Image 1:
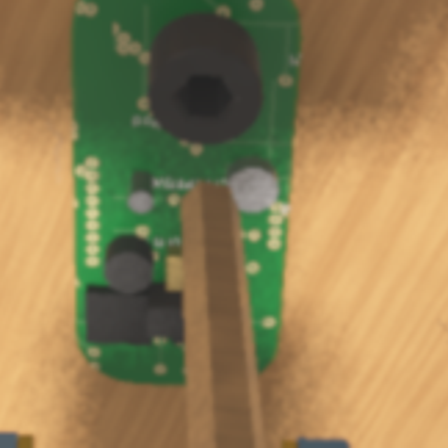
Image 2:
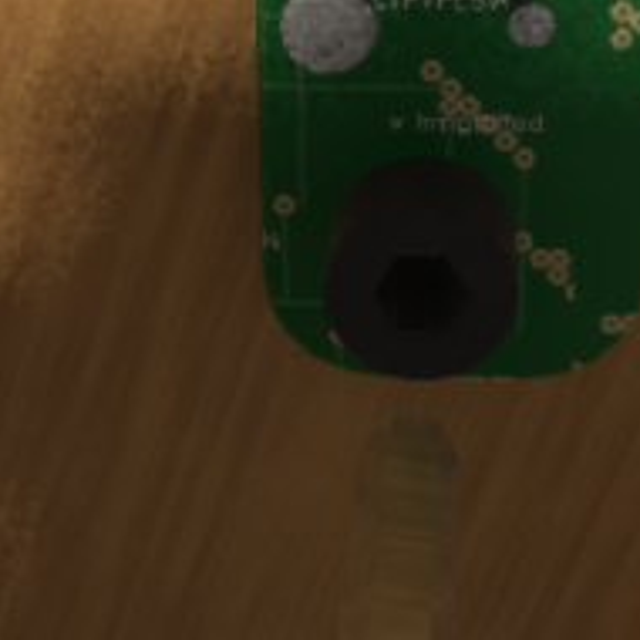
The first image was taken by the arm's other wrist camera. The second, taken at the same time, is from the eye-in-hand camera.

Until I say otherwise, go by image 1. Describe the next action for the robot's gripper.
Twist the held hex key 8.5 degrees counterclockwise, as seen from its tail end. Then slide it straight in.
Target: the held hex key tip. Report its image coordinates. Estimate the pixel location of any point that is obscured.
[210, 202]
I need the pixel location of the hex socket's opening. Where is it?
[205, 99]
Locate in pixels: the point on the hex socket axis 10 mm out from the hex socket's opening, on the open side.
[207, 150]
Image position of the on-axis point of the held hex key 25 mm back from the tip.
[223, 396]
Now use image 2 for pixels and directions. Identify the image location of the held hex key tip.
[410, 449]
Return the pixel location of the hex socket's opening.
[420, 297]
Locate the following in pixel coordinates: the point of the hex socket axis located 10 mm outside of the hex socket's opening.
[415, 373]
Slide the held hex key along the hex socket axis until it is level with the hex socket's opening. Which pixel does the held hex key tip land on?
[420, 297]
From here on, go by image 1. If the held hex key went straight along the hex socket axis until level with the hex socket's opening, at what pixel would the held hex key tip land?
[205, 99]
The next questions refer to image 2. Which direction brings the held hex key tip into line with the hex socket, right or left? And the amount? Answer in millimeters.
0.0 mm
